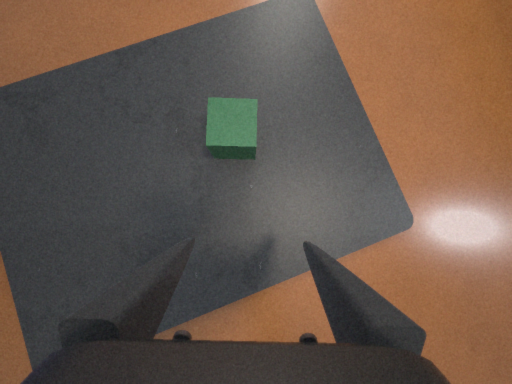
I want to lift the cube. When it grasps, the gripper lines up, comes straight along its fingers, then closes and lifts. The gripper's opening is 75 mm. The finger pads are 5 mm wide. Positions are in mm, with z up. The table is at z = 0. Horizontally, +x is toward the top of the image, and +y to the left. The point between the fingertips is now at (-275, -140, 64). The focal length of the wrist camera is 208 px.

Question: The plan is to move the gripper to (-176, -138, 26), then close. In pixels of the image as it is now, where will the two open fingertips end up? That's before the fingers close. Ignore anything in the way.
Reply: (206, 126) and (288, 129)

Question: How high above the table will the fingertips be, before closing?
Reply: 26 mm

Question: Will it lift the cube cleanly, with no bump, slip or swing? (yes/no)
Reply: yes

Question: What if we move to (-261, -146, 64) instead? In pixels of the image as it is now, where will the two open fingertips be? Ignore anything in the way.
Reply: (204, 220) and (311, 224)

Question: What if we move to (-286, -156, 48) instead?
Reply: (220, 252) and (318, 255)
